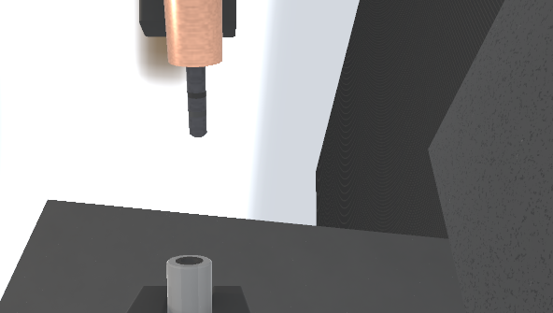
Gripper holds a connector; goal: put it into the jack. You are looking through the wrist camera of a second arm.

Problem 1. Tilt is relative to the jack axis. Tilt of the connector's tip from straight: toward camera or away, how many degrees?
Away, 21°

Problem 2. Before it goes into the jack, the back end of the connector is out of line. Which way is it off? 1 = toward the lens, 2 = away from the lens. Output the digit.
1

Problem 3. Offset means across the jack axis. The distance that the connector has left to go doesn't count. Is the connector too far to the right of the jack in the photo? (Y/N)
Y

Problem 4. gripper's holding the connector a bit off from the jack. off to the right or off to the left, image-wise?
to the right

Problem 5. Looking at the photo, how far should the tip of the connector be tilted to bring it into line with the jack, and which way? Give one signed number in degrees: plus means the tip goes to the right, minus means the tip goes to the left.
-2°

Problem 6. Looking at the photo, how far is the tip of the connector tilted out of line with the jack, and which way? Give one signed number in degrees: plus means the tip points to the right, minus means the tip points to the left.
2°

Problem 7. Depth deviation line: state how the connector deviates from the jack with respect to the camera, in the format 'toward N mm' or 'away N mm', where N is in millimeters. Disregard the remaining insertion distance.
toward 11.5 mm

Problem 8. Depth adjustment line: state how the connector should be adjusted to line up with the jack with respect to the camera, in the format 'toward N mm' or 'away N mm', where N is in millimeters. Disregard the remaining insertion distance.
away 11.5 mm

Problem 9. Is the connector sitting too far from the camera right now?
No
